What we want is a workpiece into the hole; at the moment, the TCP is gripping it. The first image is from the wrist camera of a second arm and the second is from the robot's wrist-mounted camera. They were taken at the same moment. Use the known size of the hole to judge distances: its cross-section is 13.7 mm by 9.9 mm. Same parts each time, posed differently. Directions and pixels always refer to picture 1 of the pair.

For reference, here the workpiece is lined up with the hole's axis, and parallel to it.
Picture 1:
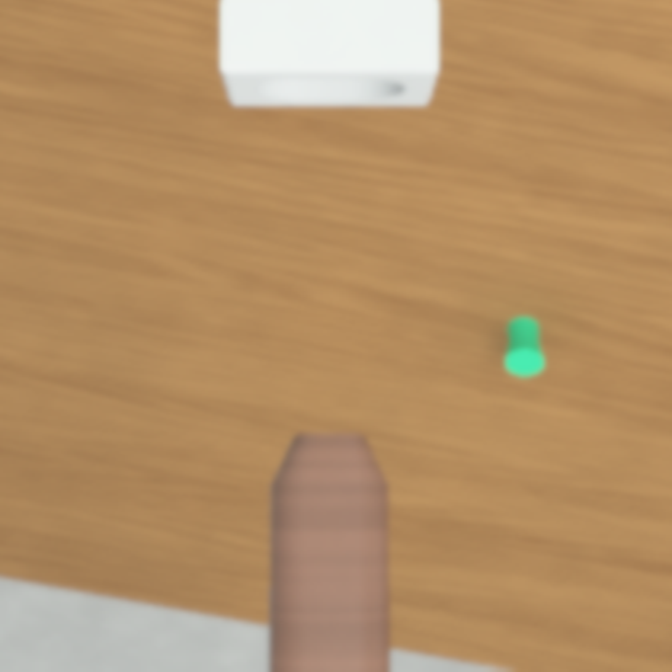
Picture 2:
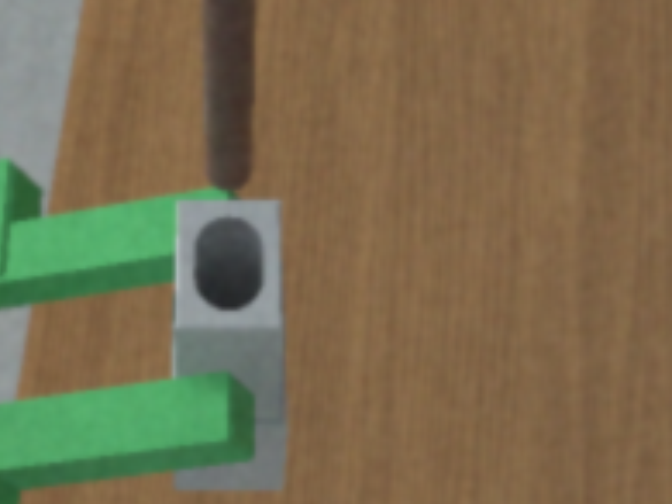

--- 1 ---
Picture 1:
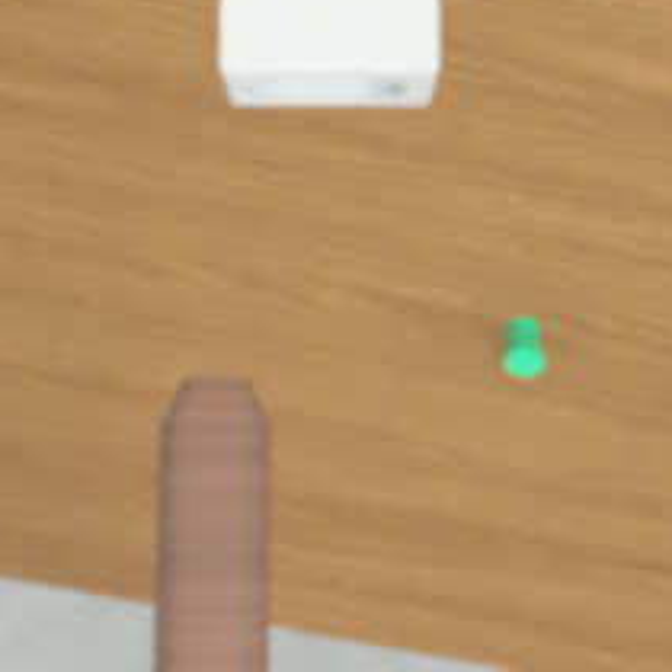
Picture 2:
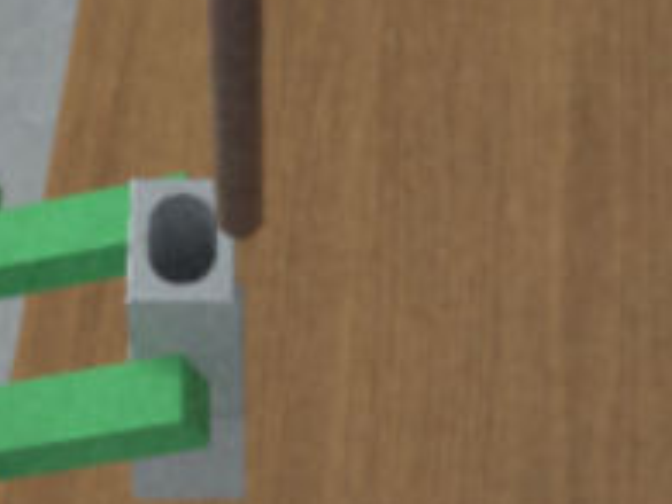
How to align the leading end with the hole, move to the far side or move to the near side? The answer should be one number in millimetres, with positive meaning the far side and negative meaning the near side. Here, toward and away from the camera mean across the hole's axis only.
-8.3

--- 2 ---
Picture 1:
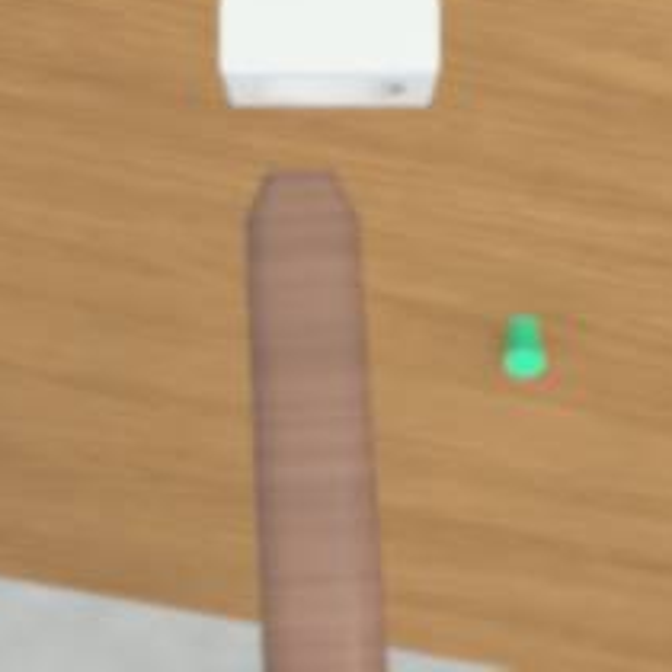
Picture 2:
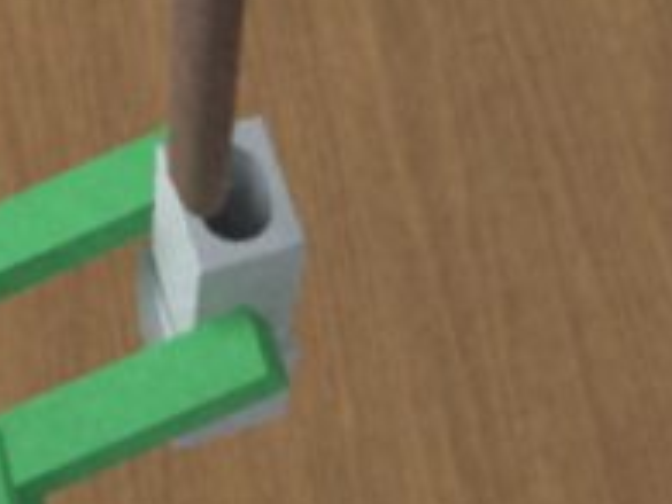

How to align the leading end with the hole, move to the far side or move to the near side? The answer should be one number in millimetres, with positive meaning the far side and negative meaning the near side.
+6.1

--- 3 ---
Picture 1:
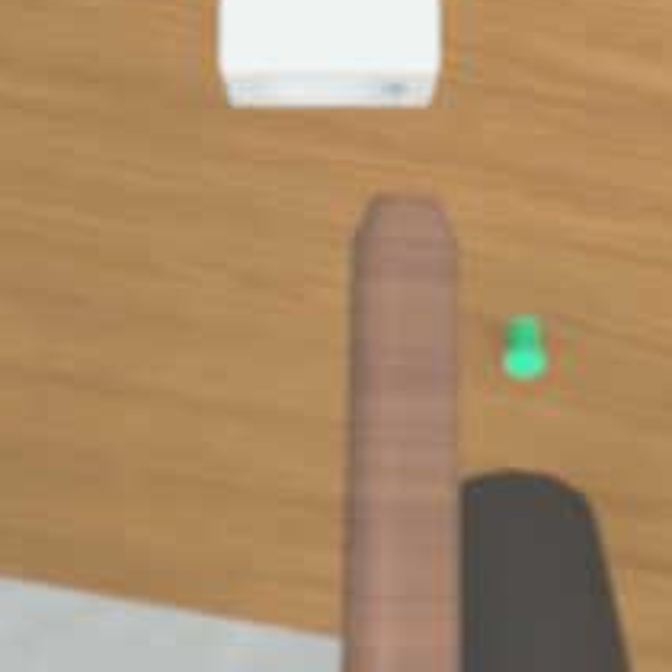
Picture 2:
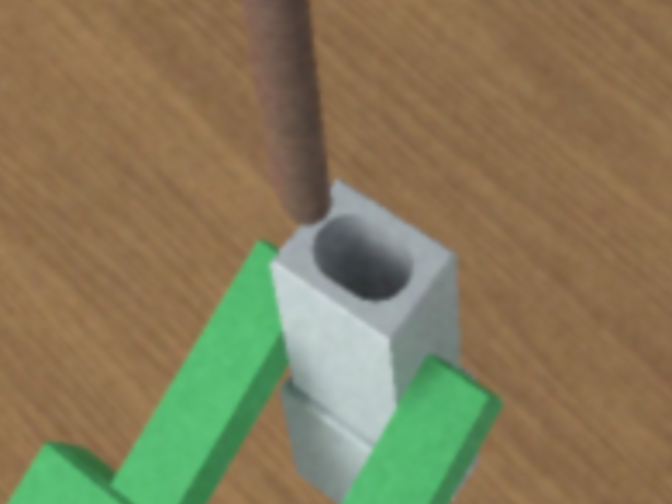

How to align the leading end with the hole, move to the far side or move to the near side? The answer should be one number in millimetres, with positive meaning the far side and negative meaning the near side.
+2.5

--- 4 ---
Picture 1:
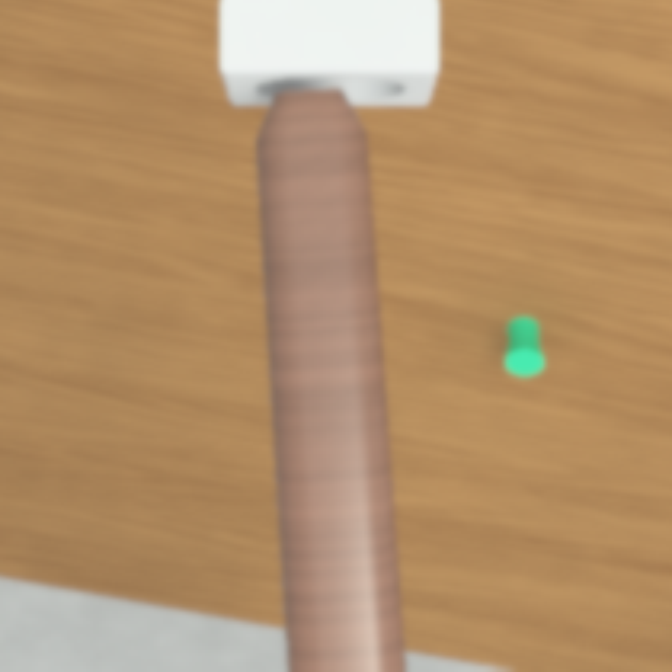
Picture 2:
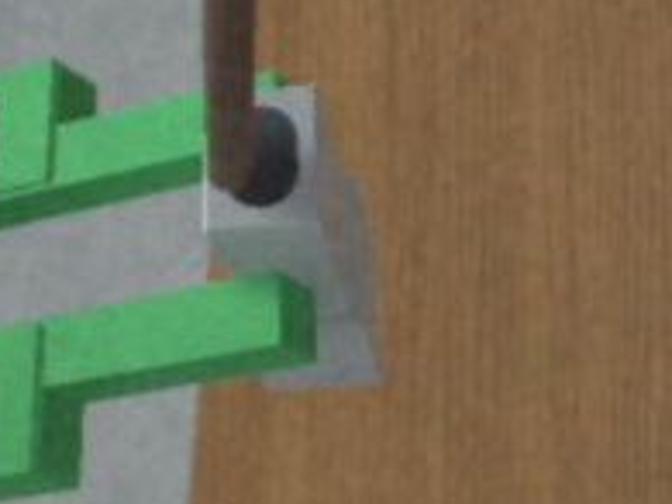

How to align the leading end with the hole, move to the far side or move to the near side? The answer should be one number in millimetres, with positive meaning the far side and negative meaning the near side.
+4.0
